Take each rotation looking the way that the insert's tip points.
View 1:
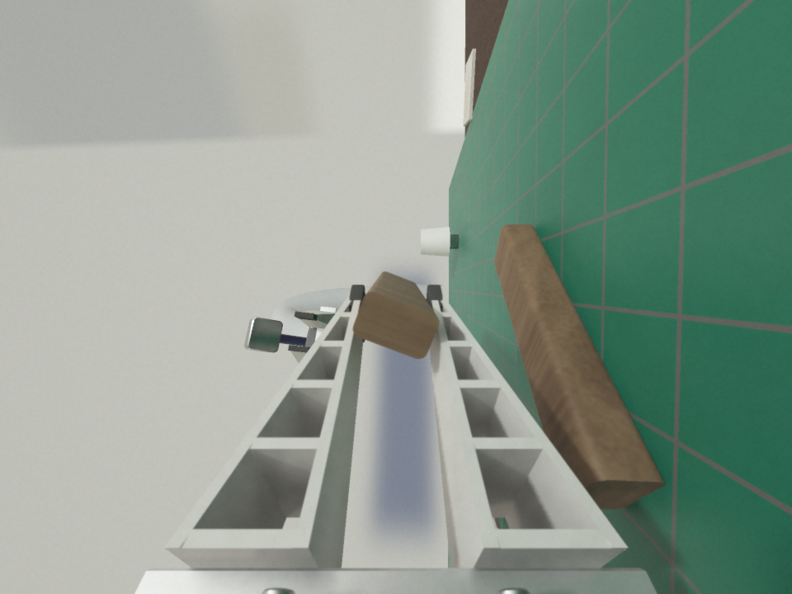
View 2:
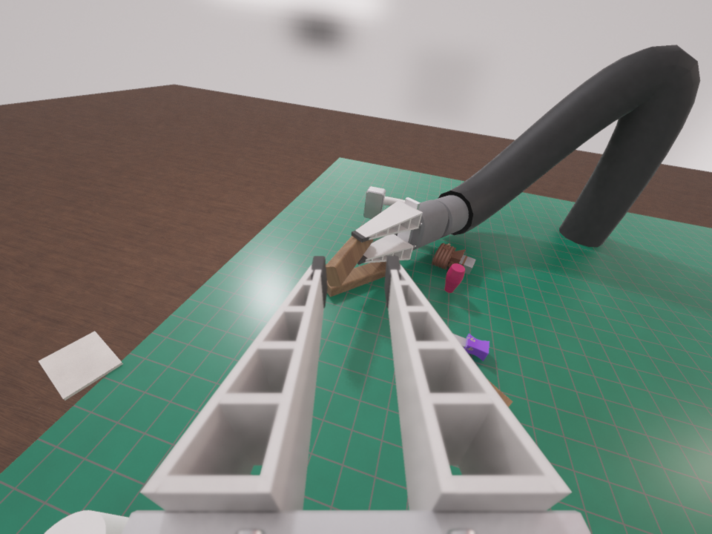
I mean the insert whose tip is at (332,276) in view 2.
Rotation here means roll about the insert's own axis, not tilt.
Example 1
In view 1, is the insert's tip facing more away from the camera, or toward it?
away
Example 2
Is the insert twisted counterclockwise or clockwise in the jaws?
clockwise
